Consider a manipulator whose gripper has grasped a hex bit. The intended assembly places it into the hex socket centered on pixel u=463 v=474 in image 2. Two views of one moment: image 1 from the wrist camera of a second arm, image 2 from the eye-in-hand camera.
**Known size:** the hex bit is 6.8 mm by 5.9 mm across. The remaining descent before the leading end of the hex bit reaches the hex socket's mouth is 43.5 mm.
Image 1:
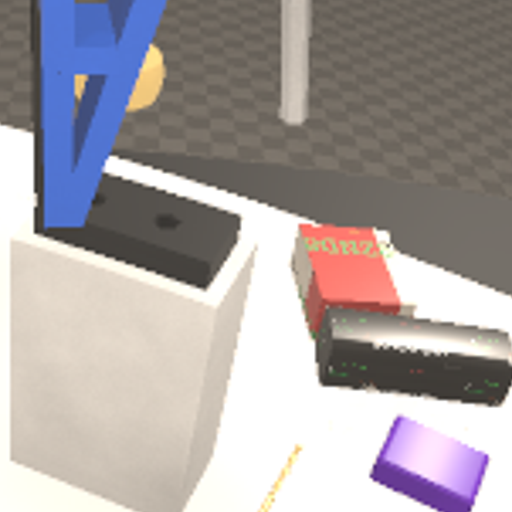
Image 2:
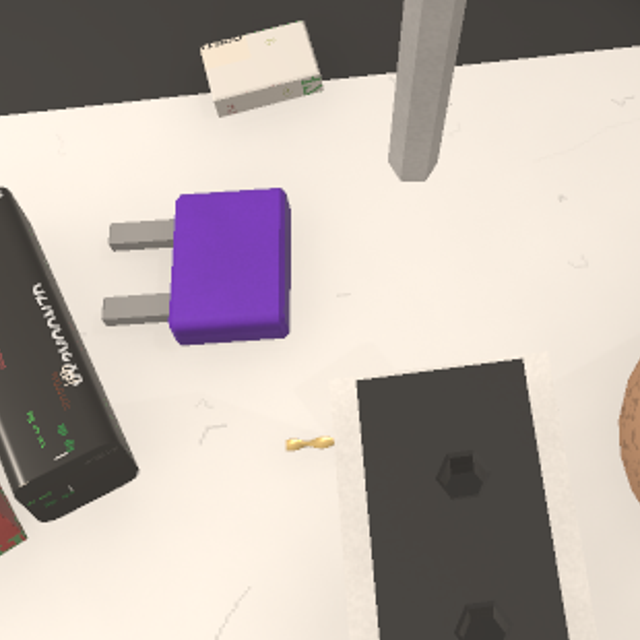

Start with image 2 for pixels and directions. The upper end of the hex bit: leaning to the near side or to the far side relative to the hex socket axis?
Near side
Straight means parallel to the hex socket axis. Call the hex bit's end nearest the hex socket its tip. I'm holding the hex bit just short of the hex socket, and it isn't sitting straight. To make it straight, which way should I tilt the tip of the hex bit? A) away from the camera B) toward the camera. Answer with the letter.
B
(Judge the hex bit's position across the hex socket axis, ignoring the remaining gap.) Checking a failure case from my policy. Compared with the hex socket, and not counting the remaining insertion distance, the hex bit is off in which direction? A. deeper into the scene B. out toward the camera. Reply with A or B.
A
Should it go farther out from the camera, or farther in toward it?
Farther in toward the camera, 29.8 mm.
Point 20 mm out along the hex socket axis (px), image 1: [174, 163]
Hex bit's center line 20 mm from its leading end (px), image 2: [422, 89]
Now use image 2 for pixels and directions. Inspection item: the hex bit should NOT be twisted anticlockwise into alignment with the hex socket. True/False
False
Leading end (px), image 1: [293, 118]
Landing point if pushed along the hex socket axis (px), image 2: [429, 305]
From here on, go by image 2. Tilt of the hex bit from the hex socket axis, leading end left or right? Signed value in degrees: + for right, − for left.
-7
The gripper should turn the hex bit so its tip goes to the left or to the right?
So the tip goes to the right.
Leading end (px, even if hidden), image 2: [412, 163]
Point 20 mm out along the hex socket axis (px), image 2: [459, 427]
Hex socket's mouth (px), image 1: [166, 221]
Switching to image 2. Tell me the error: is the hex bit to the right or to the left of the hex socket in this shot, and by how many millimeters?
To the left, 2.7 millimeters
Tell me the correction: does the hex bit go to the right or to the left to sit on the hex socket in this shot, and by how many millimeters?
To the right, 2.7 millimeters
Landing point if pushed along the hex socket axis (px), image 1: [266, 251]
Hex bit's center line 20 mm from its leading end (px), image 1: [295, 52]
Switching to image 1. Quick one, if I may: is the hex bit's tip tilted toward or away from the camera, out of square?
Away
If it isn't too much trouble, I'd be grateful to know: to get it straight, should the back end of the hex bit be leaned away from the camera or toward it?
Away
